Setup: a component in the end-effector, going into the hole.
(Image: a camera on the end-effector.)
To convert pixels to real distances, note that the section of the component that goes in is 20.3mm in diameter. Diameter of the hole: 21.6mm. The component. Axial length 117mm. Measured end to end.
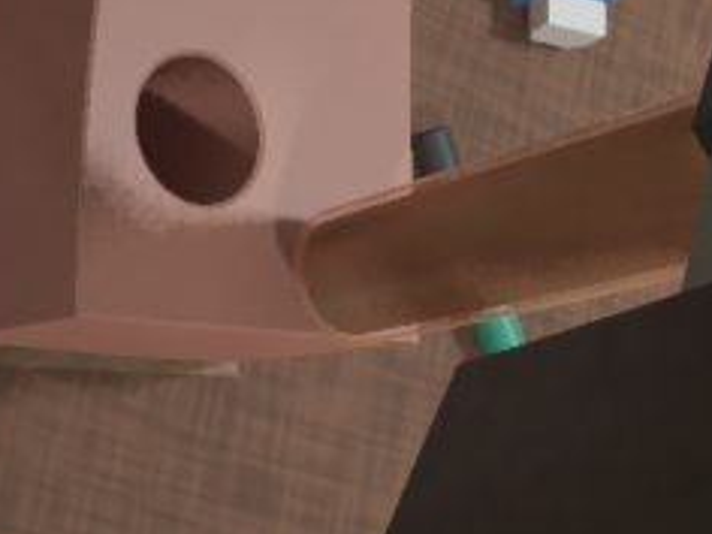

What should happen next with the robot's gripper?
Swing the component's tail end 4° closer to the camera, pivoting on its leading end. Shift the component 26.0 mm up in the image and 12.2 mm closer to the camera. Then slide it straight in.
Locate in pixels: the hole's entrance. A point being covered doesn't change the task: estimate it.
[201, 128]
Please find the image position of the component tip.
[340, 278]
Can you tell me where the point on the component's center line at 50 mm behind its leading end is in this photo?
[610, 207]
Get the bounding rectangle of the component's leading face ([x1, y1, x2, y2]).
[292, 217, 386, 340]
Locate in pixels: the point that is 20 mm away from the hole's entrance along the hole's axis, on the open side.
[276, 97]
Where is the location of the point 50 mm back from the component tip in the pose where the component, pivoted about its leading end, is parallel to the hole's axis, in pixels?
[597, 227]
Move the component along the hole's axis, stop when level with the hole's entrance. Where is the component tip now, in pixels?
[313, 283]
